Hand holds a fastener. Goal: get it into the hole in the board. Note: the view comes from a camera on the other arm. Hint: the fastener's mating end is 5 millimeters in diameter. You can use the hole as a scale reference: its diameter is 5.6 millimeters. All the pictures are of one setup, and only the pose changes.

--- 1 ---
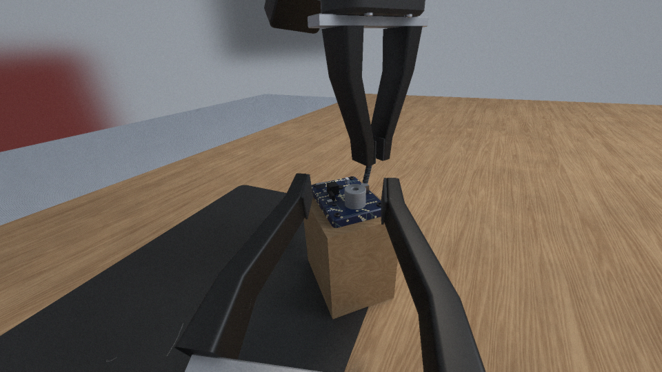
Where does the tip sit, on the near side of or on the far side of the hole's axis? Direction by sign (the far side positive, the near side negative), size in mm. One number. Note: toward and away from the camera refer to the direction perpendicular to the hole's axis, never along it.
3.7
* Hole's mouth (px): (355, 188)
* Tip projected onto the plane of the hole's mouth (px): (364, 186)

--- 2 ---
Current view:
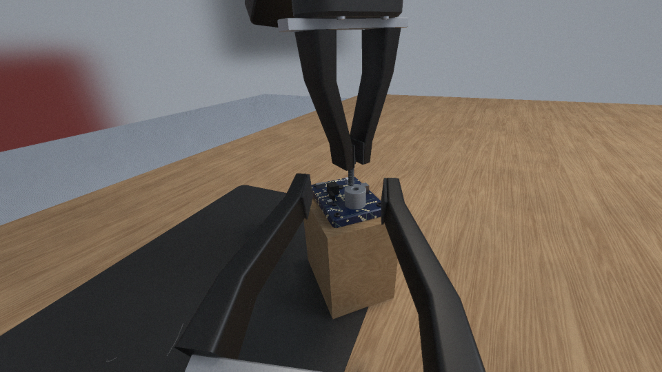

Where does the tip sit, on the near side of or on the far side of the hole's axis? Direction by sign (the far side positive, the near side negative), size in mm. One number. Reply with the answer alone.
2.9
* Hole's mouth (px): (355, 188)
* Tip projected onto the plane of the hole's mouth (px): (351, 186)

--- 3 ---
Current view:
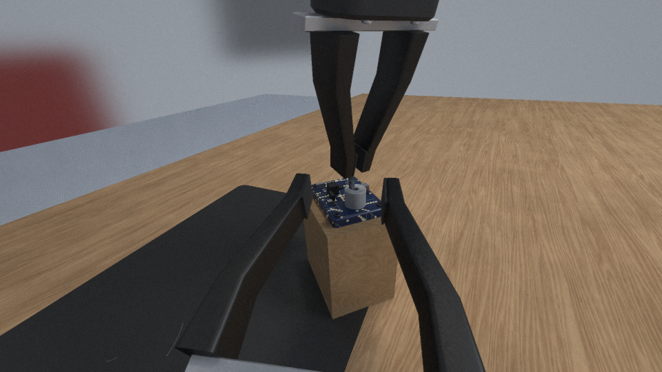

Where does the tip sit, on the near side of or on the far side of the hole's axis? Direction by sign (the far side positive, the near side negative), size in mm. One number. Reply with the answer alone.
-4.5
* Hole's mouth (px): (355, 188)
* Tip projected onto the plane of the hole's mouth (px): (351, 191)

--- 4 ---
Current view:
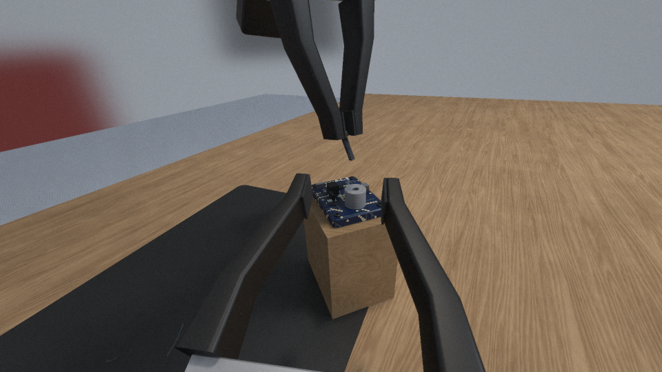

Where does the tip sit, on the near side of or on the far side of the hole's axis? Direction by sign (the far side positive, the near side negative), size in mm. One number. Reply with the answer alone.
3.0
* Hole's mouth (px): (355, 188)
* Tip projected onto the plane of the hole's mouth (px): (352, 186)

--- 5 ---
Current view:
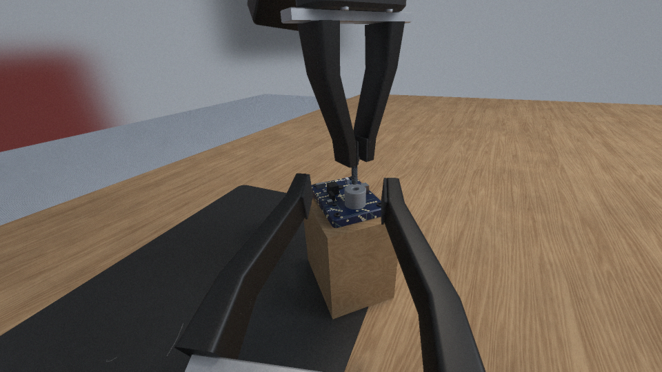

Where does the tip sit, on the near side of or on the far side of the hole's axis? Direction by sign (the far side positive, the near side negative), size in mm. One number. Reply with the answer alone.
-1.1
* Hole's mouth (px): (355, 188)
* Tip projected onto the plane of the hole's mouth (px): (354, 189)

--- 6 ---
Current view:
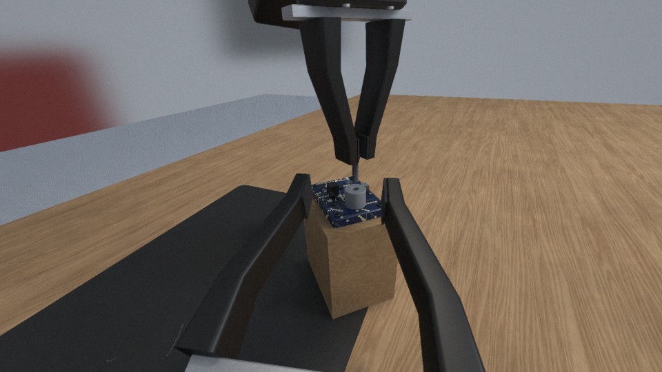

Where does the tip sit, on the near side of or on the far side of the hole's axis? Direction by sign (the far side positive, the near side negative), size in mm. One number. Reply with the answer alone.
0.0
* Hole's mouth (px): (355, 188)
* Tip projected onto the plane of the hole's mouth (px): (355, 188)

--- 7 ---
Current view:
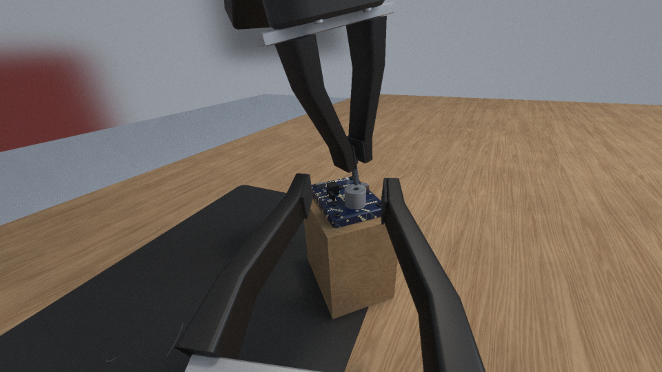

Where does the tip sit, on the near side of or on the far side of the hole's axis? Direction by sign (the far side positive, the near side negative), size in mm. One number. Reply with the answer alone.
0.5
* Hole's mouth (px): (355, 188)
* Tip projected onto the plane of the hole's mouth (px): (356, 188)

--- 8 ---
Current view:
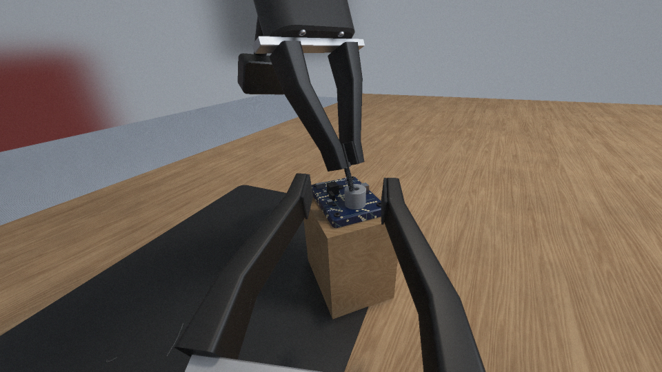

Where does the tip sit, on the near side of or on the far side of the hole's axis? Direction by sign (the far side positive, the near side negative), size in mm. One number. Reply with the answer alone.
-6.1
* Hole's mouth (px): (355, 188)
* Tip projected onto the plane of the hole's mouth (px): (352, 192)
